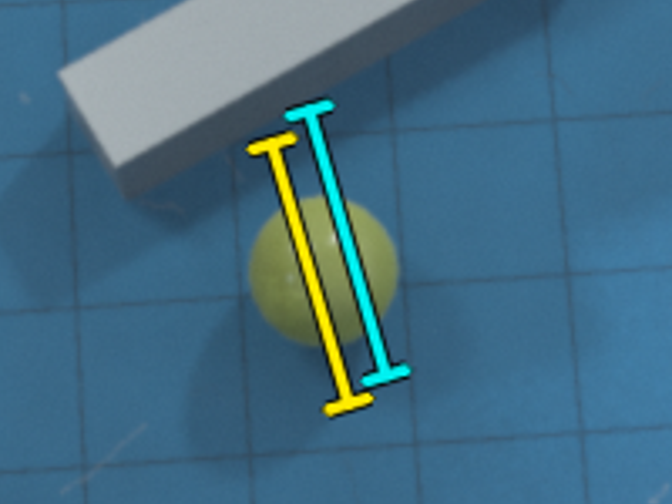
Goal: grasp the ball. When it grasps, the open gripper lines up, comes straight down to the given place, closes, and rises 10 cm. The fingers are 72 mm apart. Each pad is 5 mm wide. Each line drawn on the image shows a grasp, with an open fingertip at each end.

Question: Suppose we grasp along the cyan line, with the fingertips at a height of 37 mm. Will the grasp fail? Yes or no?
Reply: Yes
